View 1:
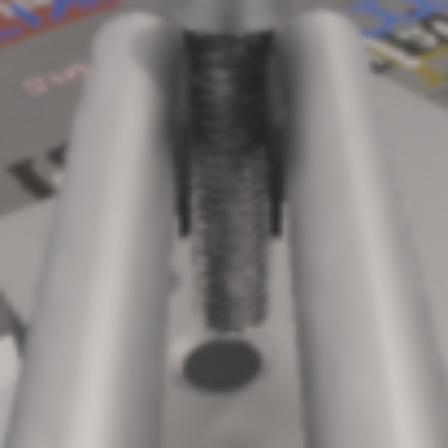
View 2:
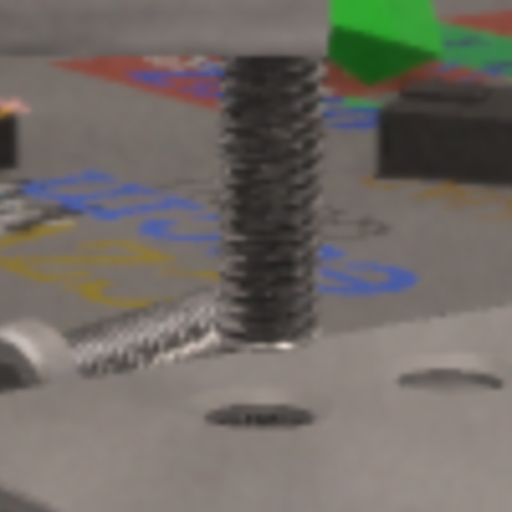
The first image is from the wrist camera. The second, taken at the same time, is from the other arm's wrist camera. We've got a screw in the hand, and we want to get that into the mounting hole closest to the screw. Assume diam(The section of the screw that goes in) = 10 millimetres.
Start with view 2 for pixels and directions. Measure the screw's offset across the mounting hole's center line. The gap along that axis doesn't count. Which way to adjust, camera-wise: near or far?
Far.
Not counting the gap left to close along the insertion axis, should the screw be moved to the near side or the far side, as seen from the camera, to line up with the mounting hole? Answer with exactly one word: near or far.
far
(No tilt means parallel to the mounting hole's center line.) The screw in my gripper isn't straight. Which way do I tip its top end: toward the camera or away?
Away from the camera.
